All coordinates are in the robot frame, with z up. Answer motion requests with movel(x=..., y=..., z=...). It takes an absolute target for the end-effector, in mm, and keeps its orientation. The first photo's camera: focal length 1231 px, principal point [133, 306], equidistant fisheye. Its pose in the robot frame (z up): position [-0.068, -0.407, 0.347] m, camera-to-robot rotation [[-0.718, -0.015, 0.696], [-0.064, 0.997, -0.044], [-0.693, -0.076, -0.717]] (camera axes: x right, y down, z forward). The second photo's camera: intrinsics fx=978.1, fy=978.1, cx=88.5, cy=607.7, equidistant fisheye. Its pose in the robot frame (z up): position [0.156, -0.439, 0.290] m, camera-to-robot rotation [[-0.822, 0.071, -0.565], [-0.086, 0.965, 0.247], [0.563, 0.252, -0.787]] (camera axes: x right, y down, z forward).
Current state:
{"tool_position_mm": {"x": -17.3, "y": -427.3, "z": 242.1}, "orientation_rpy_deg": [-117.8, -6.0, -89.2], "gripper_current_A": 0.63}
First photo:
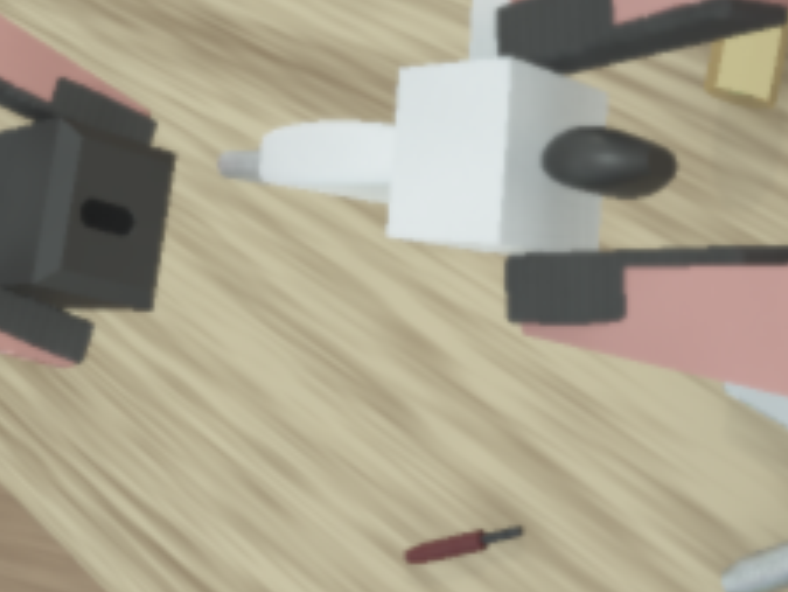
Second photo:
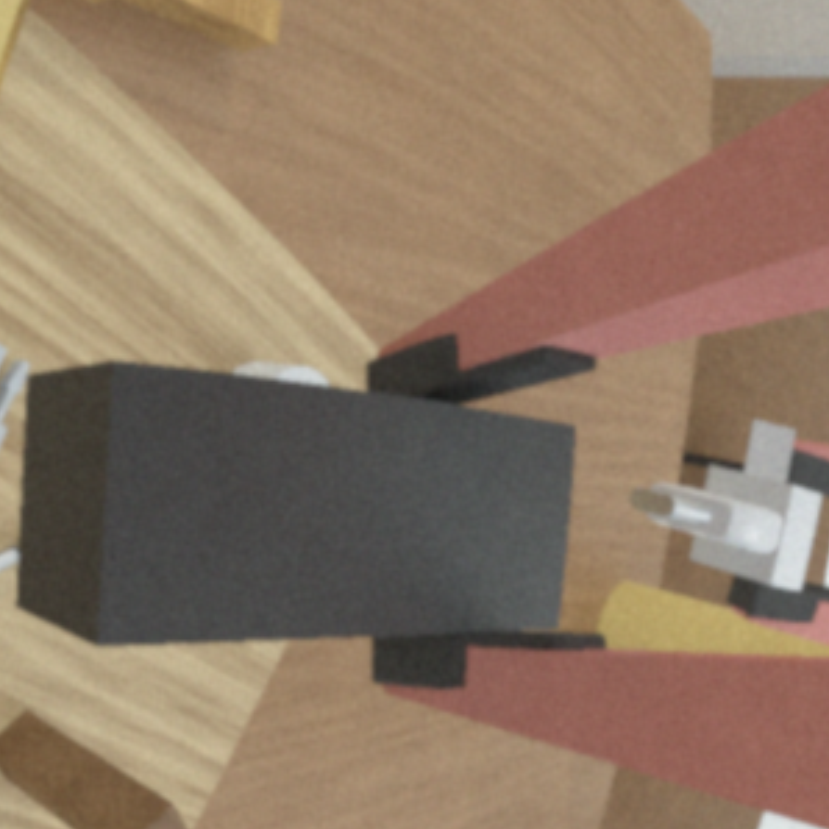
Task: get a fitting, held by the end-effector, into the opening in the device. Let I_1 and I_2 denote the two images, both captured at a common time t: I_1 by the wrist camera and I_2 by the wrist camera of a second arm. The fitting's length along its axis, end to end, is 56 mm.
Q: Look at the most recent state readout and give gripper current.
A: 0.63 A
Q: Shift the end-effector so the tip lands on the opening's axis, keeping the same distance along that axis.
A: movel(x=-17.2, y=-422.7, z=242.6)
